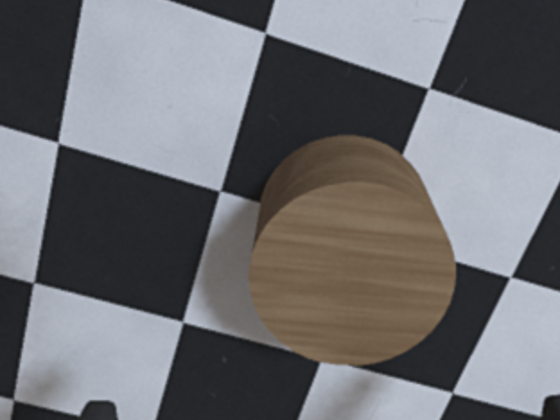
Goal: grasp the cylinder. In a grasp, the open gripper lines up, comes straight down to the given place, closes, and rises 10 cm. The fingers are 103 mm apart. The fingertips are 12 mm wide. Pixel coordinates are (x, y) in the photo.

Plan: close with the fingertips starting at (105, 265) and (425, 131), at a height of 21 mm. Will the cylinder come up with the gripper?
No
